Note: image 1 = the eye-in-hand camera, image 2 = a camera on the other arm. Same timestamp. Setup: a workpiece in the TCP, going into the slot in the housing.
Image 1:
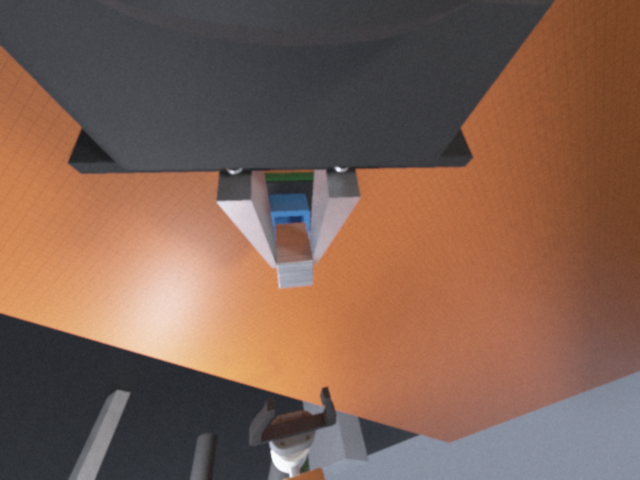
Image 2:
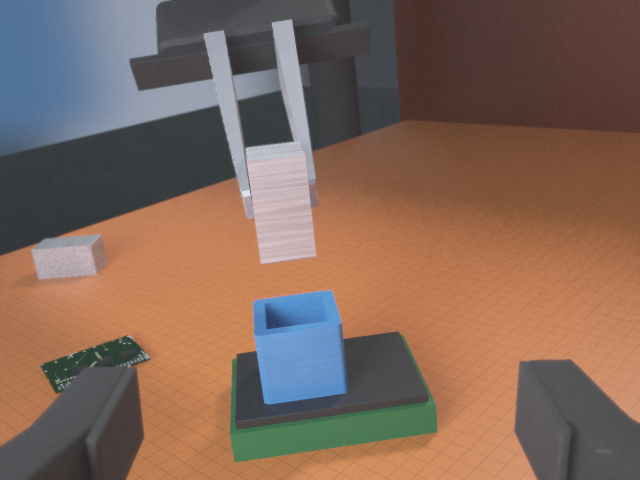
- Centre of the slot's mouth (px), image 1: (289, 228)
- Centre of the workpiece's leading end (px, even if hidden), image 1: (291, 235)
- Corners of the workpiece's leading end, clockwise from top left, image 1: (276, 224), (304, 222), (304, 244), (278, 246)
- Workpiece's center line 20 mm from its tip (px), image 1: (292, 250)
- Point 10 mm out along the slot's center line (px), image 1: (290, 234)
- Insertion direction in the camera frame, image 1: [-0.16, -0.60, 0.79]
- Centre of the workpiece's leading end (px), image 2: (286, 251)
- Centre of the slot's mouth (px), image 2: (295, 311)
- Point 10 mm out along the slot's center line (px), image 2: (292, 291)
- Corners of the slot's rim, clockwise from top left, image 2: (264, 303), (322, 295), (328, 320), (266, 329)
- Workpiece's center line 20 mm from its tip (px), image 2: (281, 209)
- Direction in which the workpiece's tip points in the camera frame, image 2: [0.10, 0.93, 0.35]
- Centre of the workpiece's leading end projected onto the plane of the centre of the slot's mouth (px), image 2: (293, 302)
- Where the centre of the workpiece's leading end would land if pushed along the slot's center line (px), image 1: (289, 219)
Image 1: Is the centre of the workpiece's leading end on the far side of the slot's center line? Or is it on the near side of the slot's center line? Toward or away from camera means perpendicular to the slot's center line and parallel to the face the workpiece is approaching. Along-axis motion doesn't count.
Near side
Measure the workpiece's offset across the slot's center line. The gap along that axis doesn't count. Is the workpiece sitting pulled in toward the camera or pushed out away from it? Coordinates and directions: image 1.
Pulled in toward the camera, 11 mm.
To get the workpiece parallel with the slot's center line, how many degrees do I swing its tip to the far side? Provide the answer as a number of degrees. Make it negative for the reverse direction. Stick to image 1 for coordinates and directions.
1
